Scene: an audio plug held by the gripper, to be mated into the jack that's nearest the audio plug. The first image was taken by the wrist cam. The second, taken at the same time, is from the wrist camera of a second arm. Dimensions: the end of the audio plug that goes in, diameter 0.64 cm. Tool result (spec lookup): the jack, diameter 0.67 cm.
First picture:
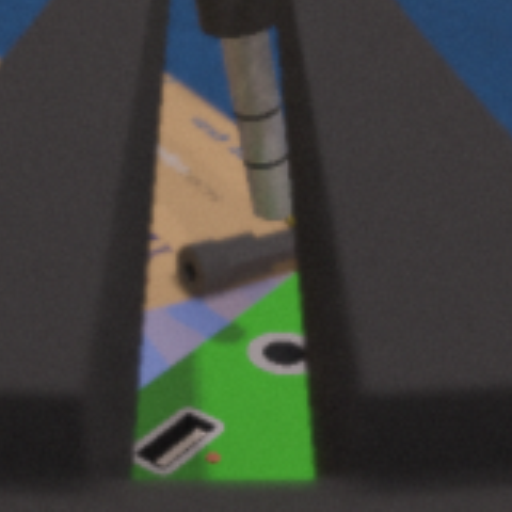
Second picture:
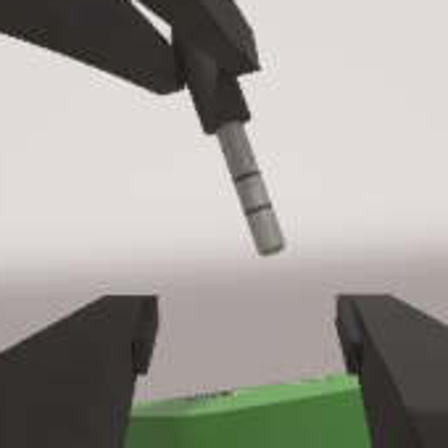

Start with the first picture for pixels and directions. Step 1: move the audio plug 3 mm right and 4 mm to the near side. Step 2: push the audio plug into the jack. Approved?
No. That move goes the wrong way. Swing the audio plug's back end 13° right, pivoting on its tip. Shift the audio plug 3 mm right and 4 mm to the far side. Then guide it straight in.

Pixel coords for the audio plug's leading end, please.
[276, 213]

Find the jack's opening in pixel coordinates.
[284, 353]

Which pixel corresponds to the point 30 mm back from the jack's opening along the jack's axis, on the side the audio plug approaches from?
[303, 187]

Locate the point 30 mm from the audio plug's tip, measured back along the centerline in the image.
[241, 21]

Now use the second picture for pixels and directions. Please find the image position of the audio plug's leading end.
[273, 253]

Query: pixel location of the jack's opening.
[309, 381]

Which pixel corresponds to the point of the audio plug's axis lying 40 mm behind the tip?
[213, 84]

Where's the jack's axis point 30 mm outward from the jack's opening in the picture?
[293, 241]

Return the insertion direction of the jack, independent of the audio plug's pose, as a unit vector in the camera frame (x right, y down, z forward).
[0.11, 0.99, -0.06]

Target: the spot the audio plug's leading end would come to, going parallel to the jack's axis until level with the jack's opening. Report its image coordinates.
[287, 384]

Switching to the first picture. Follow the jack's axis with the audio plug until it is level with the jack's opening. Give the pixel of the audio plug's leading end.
[259, 367]
